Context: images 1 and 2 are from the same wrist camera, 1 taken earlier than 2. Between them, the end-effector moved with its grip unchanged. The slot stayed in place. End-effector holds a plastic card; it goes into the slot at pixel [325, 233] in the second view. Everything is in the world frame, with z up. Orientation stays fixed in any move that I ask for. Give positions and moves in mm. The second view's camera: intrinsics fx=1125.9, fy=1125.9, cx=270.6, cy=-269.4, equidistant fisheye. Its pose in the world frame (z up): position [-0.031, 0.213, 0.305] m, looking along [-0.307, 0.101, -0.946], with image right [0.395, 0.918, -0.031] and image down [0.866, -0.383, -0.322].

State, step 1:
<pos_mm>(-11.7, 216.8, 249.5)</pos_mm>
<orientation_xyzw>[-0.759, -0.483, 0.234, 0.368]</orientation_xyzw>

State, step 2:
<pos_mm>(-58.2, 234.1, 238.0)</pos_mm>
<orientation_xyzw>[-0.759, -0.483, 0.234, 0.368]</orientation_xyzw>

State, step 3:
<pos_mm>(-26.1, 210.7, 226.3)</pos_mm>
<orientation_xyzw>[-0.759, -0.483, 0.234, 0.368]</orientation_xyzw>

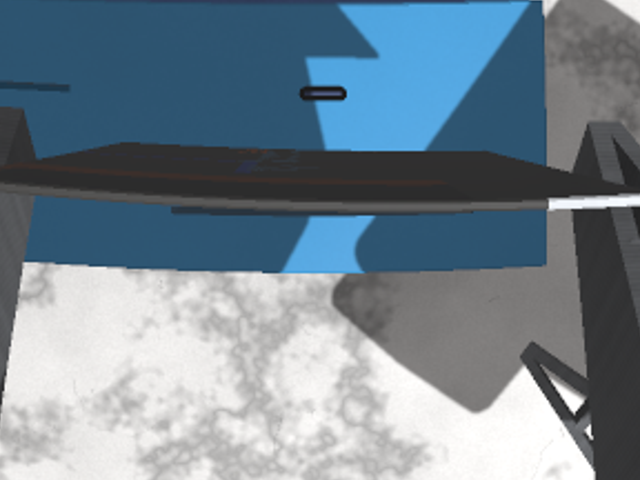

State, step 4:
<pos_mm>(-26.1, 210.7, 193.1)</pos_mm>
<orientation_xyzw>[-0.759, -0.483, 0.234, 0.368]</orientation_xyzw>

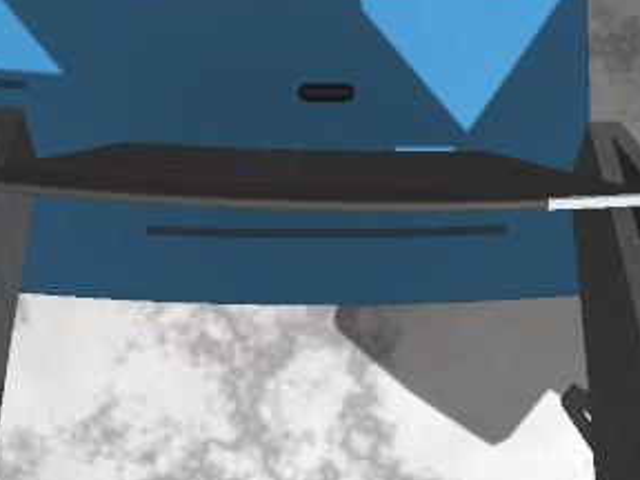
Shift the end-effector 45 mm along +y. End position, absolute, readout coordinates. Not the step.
(-26.1, 255.7, 193.1)

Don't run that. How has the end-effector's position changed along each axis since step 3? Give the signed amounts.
(0.0, 0.0, -33.2)

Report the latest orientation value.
[-0.759, -0.483, 0.234, 0.368]
